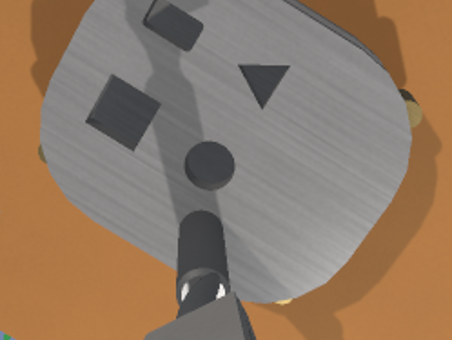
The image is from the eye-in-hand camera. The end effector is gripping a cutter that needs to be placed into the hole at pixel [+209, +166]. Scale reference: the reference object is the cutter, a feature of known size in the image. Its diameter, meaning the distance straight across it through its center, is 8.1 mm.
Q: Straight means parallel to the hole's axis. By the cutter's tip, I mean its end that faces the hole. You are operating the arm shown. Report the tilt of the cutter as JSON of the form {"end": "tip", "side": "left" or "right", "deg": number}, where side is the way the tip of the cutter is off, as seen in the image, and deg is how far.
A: {"end": "tip", "side": "left", "deg": 6}
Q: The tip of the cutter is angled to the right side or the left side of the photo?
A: It is angled to the left side.
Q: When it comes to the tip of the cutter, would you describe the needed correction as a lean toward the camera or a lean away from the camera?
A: Toward
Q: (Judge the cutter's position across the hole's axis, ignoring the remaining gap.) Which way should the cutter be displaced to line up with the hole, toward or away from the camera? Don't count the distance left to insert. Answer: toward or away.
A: toward
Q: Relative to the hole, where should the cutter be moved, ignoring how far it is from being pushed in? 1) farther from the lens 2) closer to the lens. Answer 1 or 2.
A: 2
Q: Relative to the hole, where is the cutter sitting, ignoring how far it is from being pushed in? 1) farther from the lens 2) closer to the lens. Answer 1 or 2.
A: 1
